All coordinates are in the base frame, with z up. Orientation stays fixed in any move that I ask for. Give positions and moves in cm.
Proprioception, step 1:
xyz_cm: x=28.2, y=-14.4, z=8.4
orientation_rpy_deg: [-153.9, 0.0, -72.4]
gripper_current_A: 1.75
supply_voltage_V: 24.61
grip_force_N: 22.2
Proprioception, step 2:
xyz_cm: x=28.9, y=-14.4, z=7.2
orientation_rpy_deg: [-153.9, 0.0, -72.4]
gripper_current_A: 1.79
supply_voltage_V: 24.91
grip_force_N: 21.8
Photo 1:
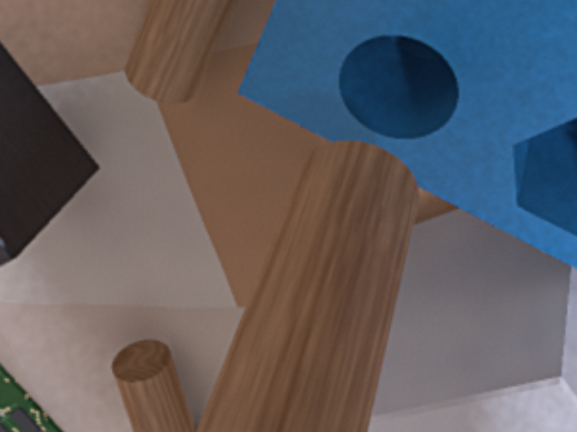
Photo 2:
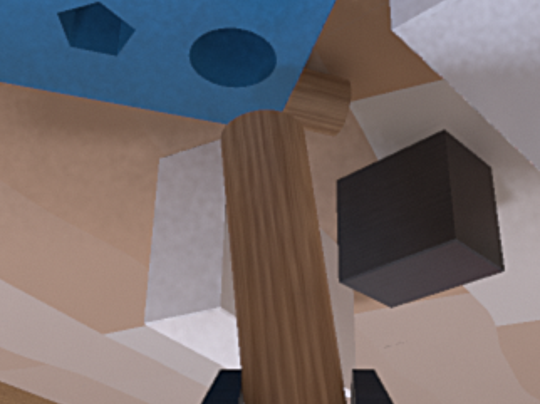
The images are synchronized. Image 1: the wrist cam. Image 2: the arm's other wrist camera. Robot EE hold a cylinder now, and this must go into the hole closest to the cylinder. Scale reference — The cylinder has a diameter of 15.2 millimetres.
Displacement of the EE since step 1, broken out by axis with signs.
x=0.7, y=0.0, z=-1.2
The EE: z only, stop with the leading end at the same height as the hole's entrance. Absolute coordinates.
x=28.9, y=-14.4, z=5.4
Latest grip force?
21.8 N
